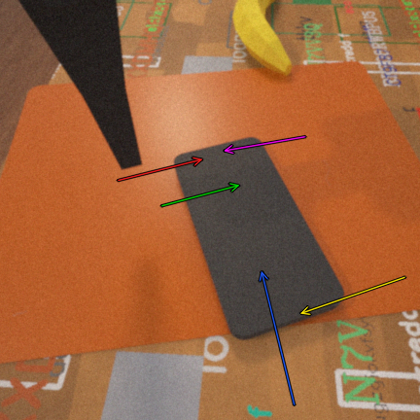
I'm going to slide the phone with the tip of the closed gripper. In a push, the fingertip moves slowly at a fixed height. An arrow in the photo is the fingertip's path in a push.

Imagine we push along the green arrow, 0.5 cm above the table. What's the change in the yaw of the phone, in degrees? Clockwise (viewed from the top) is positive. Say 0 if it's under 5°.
27
